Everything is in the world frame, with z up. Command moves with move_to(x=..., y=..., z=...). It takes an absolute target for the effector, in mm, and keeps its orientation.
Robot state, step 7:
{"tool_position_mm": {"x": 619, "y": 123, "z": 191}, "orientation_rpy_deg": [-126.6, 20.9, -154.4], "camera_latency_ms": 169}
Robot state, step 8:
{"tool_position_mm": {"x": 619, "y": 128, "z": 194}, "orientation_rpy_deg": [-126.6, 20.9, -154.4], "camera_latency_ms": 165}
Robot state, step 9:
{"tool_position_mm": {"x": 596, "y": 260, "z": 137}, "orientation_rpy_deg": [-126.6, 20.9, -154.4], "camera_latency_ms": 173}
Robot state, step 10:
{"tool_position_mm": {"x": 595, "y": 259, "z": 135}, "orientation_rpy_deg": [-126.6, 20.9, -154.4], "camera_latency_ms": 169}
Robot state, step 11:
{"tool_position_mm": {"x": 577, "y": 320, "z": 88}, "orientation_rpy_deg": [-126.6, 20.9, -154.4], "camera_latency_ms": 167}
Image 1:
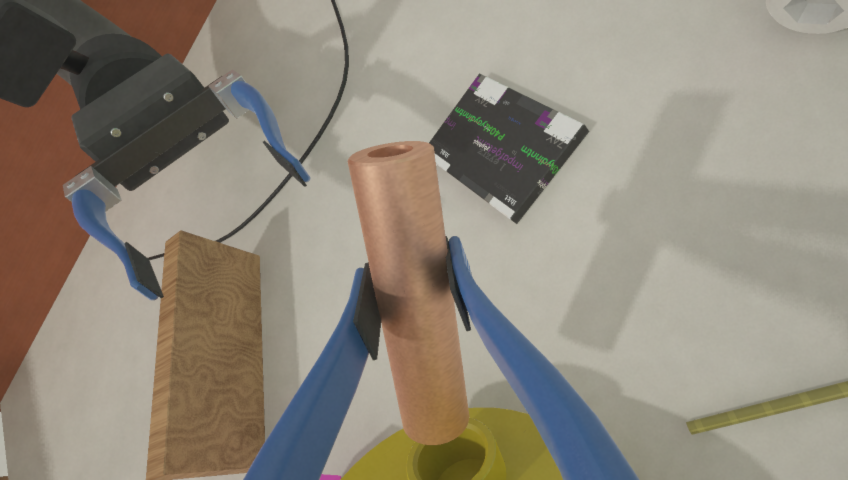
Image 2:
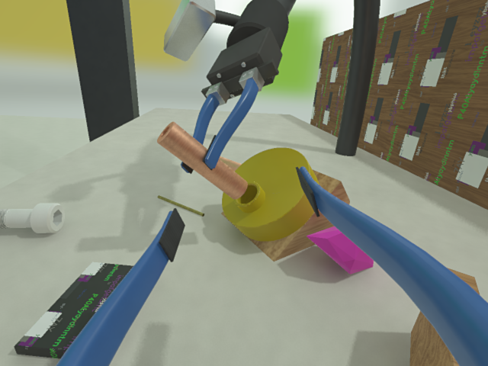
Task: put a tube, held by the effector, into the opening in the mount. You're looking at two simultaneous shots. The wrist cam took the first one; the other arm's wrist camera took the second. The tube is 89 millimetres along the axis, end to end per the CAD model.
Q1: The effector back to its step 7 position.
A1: move_to(x=619, y=123, z=191)

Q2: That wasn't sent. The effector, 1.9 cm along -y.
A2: move_to(x=577, y=301, z=88)
